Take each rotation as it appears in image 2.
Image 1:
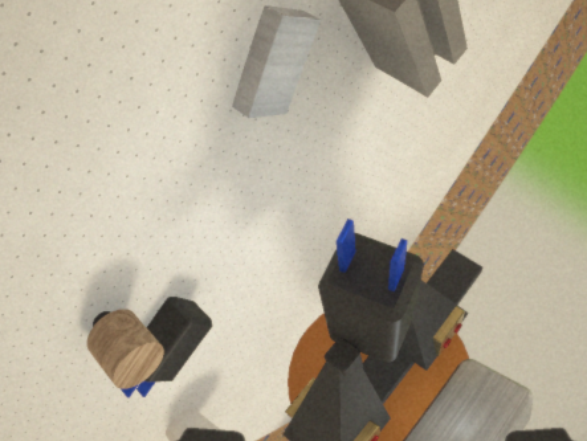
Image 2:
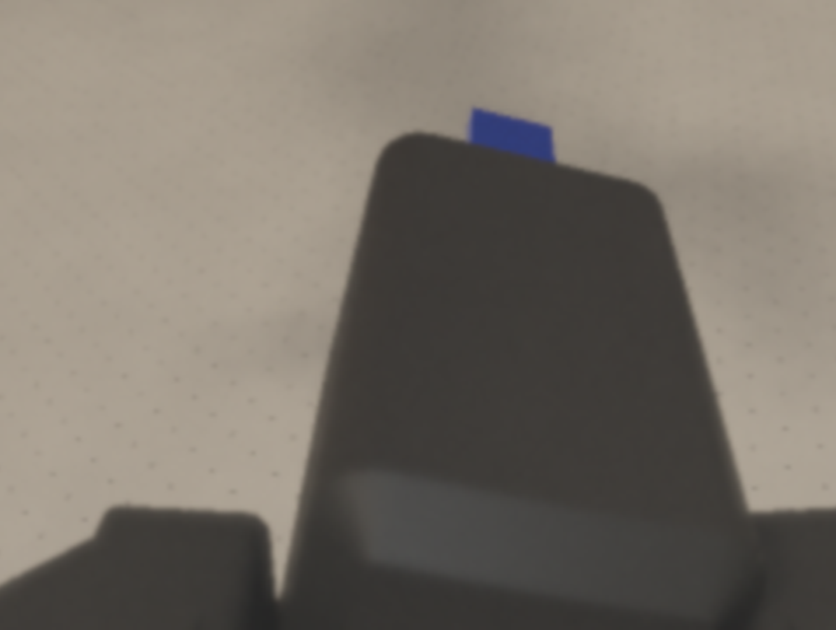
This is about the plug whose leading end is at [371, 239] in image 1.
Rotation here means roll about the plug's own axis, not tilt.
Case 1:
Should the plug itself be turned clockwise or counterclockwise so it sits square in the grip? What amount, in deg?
counterclockwise, 14.5°
